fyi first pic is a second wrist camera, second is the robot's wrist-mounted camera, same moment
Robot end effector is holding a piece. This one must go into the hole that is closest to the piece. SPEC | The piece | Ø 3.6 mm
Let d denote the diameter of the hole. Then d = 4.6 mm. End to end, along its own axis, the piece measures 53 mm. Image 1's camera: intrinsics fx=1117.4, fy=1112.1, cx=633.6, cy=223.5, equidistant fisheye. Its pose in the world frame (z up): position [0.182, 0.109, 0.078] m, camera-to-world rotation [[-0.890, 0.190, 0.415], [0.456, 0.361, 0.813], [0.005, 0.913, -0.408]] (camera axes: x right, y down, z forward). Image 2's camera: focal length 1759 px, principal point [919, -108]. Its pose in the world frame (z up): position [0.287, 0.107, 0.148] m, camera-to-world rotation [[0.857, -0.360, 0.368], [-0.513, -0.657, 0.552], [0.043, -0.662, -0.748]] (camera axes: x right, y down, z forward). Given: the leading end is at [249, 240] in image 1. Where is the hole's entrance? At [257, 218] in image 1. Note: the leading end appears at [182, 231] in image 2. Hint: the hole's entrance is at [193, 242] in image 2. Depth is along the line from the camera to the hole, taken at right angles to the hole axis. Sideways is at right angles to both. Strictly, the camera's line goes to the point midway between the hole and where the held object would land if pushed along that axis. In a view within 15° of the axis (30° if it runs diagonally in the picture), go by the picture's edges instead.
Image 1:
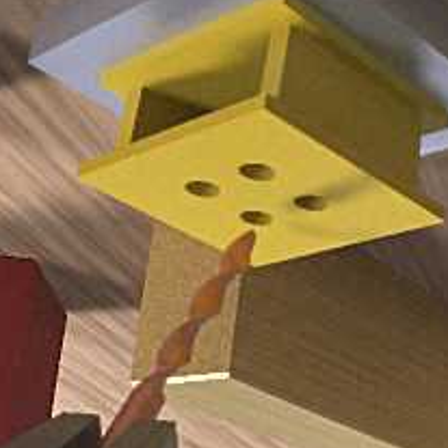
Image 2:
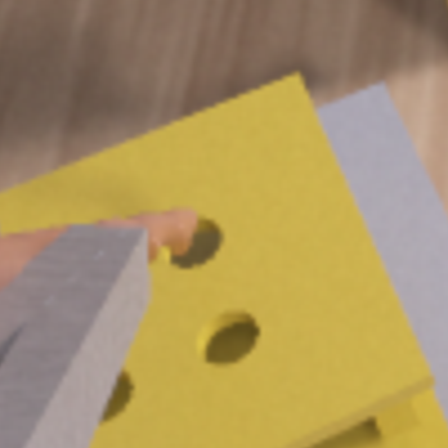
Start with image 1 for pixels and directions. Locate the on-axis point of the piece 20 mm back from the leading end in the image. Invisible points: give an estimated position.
[184, 339]

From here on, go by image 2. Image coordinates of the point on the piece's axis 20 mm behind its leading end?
[108, 246]

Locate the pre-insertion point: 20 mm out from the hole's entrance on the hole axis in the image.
[117, 98]

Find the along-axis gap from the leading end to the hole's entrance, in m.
0.0035

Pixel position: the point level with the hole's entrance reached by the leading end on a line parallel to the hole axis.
[193, 253]

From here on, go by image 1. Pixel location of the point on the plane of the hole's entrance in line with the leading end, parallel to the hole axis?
[253, 215]

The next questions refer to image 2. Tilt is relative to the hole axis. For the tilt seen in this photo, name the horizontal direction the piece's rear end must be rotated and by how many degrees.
Right, 12.5°

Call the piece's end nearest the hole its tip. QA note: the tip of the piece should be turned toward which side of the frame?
Left

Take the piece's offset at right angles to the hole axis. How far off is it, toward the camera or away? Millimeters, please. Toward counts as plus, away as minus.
+1.0 mm

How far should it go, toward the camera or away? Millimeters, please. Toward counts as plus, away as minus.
-1.0 mm

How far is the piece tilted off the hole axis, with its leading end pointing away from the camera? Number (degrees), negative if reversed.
31.9

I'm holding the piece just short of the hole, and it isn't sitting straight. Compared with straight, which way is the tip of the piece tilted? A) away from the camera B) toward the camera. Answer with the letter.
A
